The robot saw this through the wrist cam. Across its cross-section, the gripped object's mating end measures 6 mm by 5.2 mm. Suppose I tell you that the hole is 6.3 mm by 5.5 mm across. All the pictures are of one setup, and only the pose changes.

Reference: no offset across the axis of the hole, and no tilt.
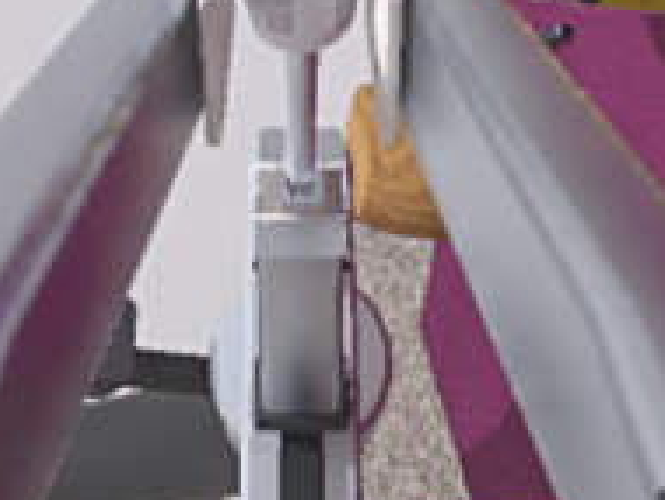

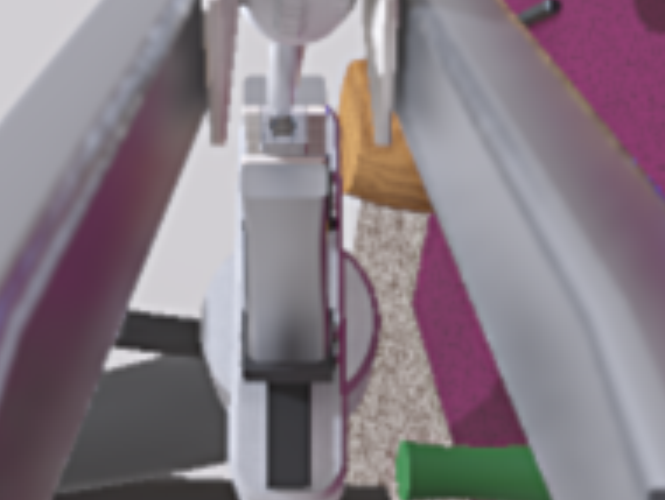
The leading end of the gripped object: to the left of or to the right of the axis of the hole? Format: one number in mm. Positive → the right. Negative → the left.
-0.5
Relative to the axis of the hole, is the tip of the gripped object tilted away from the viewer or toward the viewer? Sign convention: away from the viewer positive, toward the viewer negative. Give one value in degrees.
9

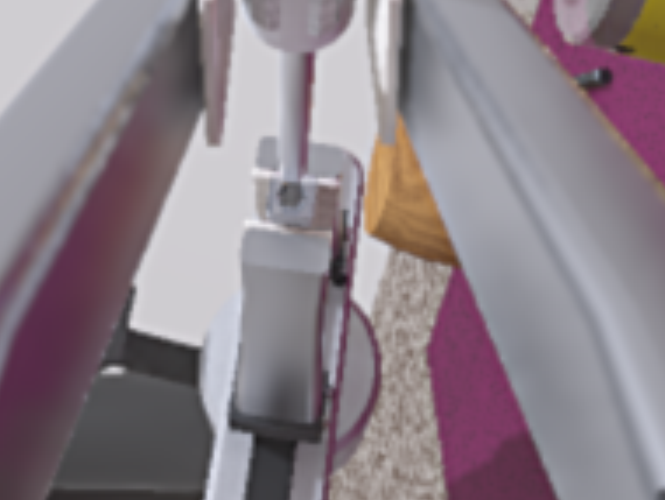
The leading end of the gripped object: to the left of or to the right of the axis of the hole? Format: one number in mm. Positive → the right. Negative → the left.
0.4
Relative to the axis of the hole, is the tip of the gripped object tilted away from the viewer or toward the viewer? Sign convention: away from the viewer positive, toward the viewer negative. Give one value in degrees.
0

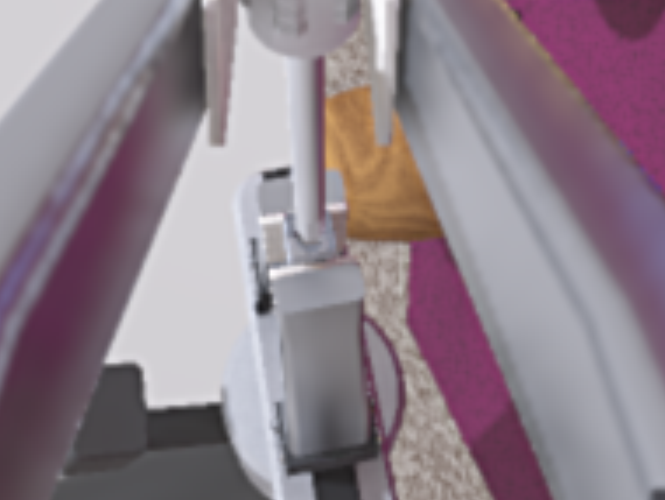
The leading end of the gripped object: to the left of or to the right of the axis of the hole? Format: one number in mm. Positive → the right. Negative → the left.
0.2
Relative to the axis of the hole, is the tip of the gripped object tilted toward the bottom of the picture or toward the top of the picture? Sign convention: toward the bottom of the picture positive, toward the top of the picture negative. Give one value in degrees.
7

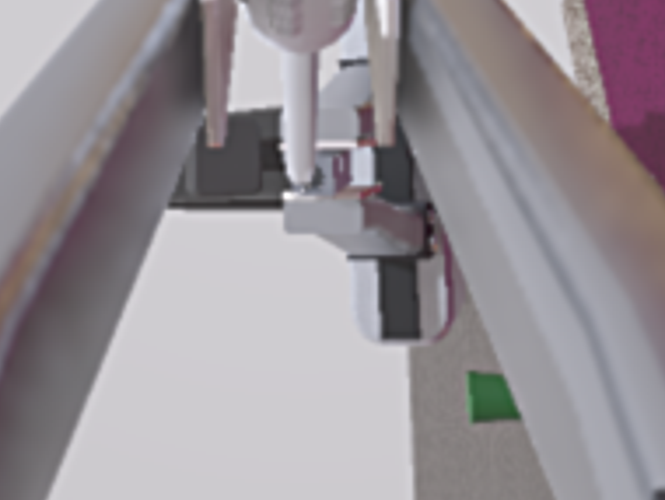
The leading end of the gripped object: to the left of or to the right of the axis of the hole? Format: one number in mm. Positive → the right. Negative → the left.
4.1
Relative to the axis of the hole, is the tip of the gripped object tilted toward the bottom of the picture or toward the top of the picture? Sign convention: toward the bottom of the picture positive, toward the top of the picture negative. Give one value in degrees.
24

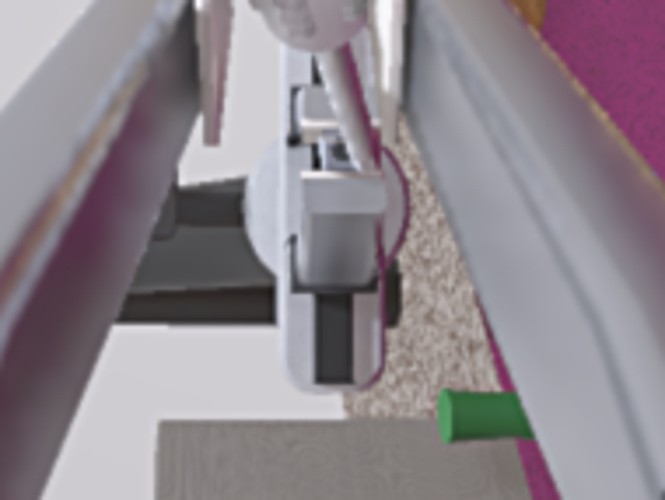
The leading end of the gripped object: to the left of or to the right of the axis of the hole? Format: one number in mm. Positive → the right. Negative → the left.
3.7
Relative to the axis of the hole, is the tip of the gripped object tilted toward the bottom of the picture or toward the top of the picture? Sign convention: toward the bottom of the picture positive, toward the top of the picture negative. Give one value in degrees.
14

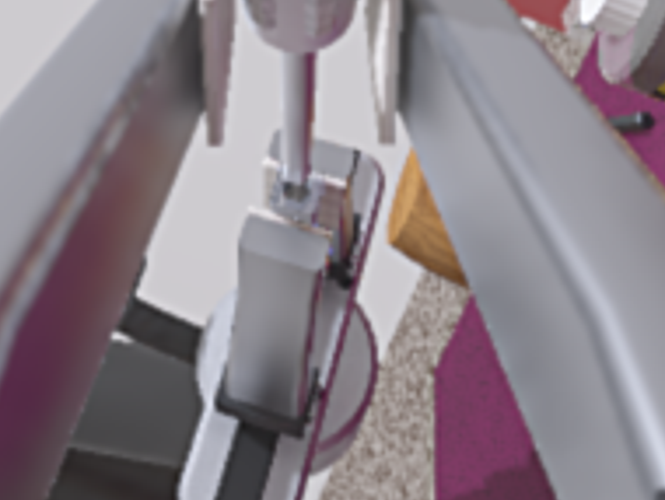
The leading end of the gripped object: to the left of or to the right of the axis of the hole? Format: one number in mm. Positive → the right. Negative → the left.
0.0
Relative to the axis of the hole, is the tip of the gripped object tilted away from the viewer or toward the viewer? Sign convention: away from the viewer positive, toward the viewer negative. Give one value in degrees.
0
